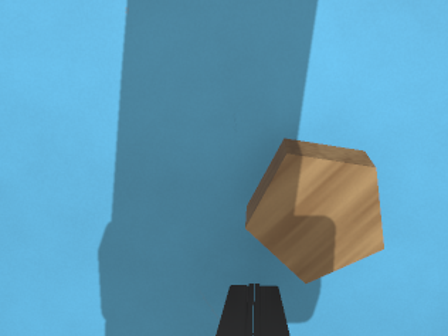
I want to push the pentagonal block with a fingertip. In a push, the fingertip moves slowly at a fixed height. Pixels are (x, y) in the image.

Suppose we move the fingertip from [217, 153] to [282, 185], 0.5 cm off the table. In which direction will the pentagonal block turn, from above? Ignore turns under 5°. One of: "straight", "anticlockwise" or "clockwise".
straight

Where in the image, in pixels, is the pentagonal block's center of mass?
[316, 206]

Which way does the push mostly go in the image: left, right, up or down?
right
